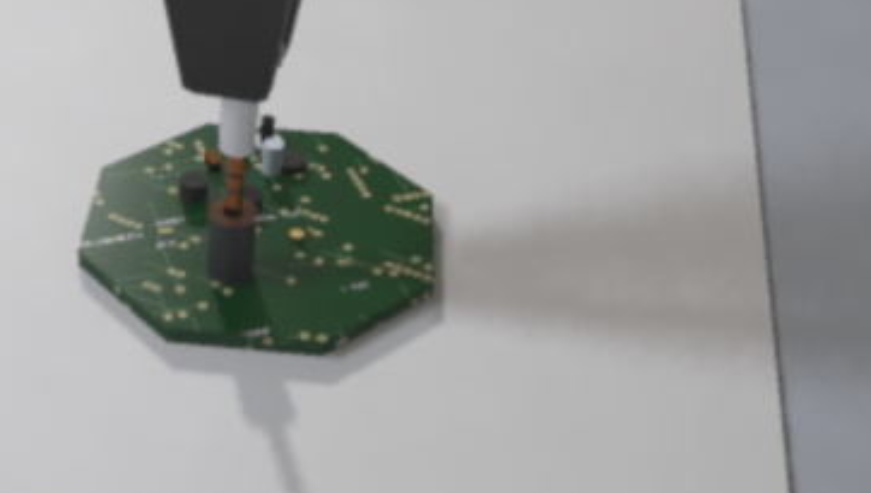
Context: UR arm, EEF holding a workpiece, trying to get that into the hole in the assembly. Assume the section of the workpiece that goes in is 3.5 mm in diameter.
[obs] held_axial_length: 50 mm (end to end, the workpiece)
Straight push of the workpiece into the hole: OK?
Yes. It's lined up and straight, so guide it straight in.

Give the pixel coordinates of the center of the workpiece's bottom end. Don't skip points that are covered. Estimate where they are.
[234, 206]

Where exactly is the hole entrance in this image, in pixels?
[232, 212]

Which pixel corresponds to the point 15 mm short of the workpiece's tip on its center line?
[237, 142]

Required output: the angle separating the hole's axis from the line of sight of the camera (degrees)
54

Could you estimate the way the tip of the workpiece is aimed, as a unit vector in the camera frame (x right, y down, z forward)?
[-0.01, 0.71, 0.70]

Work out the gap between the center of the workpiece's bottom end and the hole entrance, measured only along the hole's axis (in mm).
1

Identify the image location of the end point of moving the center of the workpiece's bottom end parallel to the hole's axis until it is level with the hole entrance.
[233, 211]

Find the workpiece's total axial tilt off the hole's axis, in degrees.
1
